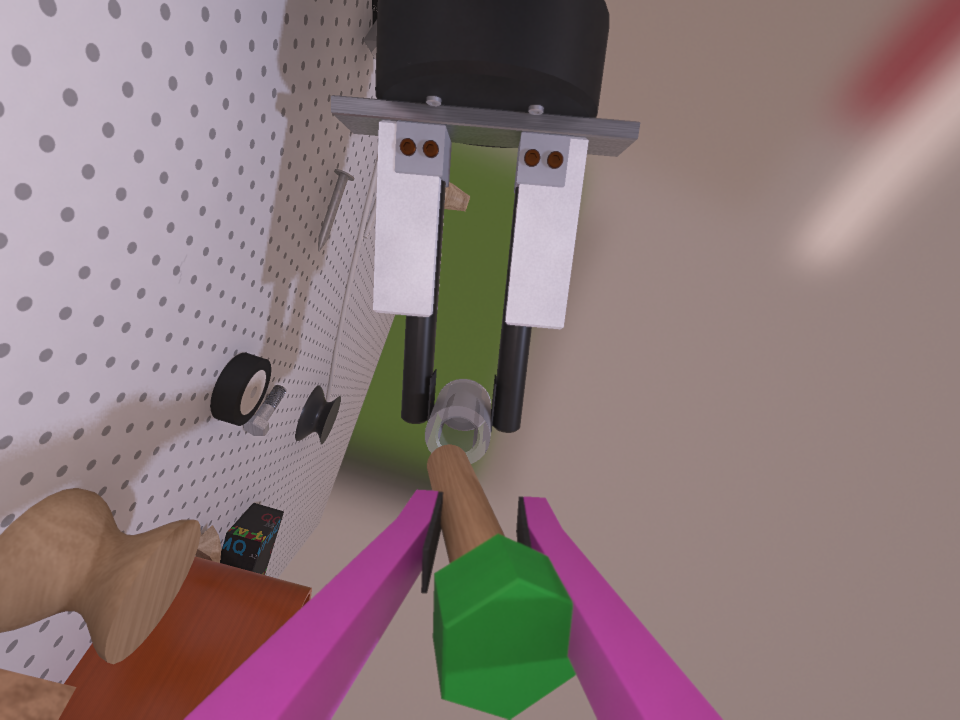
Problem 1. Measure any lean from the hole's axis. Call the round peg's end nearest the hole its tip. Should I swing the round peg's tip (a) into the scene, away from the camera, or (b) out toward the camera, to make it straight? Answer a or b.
b

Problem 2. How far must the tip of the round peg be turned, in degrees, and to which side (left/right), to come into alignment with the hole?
13.6 degrees, right

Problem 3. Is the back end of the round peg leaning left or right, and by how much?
Right, 13.6°

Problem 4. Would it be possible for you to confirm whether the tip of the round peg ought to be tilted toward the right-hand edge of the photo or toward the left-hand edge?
It ought to be tilted toward the right-hand edge.

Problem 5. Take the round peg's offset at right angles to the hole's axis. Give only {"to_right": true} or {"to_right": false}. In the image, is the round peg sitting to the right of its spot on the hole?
{"to_right": false}

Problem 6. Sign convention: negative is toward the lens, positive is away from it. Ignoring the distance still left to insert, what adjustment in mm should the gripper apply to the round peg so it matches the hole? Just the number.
-2.9
